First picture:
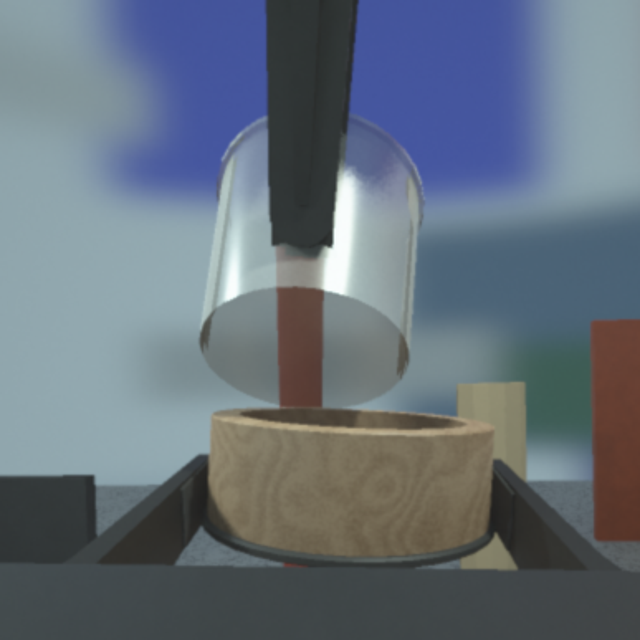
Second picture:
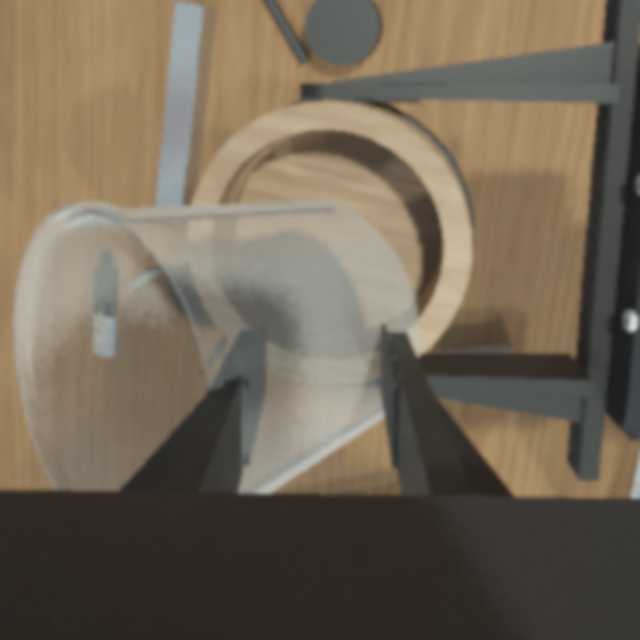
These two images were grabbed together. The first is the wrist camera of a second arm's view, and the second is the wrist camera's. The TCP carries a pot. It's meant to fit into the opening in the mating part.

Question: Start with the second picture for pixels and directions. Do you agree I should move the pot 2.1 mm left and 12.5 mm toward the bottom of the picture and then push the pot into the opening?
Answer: No. That move goes the wrong way. Swing the pot's rear end 33° right, pivoting on its leading end. Shift the pot 2.1 mm left and 12.5 mm toward the top of the picture. Then guide it straight in.
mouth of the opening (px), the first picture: x=353, y=417
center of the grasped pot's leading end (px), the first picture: x=305, y=358
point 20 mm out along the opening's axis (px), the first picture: x=357, y=338
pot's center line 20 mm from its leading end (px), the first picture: x=312, y=297
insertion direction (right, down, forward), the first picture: [-0.05, 1.00, 0.04]
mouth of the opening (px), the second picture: x=325, y=247
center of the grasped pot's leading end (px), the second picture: x=324, y=314
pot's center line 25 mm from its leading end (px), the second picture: x=240, y=341
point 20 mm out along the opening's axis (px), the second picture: x=310, y=265
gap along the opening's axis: 14.1 mm
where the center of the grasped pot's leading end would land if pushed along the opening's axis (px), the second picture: x=333, y=298
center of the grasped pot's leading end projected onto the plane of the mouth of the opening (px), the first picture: x=303, y=415
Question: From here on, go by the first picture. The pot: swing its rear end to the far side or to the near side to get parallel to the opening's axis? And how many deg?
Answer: 33° to the near side
